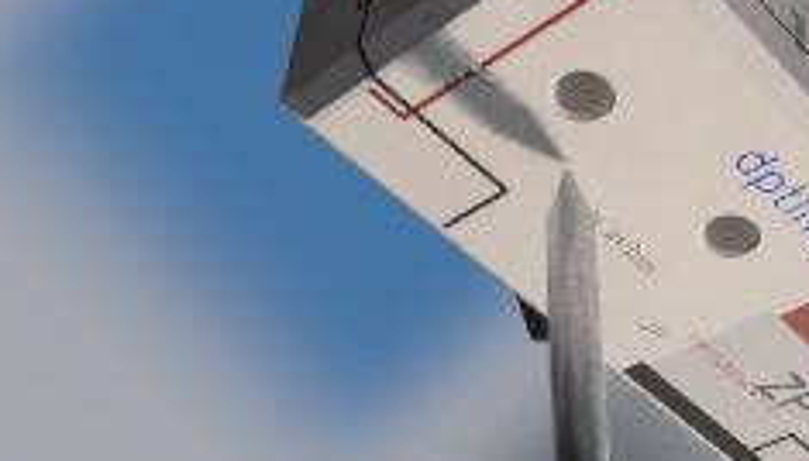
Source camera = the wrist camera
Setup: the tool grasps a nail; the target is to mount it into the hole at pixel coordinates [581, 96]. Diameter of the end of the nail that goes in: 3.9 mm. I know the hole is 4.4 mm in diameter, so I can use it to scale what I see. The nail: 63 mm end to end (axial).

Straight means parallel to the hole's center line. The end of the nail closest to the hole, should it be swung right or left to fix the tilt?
It should be swung right.
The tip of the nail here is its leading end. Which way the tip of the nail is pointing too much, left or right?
It points too much to the left.
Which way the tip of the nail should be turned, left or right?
It should be turned to the right.
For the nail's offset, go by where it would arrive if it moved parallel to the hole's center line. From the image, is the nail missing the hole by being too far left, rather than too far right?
Yes
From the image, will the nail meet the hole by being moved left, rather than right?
No
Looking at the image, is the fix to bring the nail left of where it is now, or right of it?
The fix is to bring it right.
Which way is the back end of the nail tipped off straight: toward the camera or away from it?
The back end is tipped toward the camera.
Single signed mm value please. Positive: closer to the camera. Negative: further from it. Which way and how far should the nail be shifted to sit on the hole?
7.3
